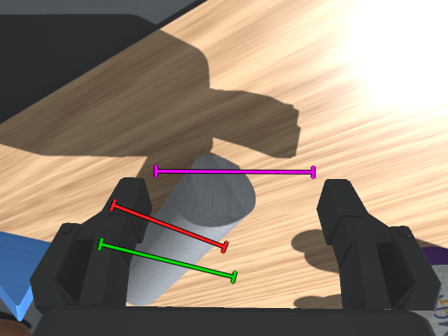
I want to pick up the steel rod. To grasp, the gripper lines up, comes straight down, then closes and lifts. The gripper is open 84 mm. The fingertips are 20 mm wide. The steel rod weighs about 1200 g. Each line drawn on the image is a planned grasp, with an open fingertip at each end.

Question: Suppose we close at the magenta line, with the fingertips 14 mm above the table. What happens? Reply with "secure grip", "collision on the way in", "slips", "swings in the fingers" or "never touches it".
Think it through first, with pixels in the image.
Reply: Open fingertips: [156, 171] and [313, 172]
Way in: clear.
The fingers overlap it by 26 mm from their tips.
They meet a corner or a slope.
That's too steep for friction to hold.
Answer: slips
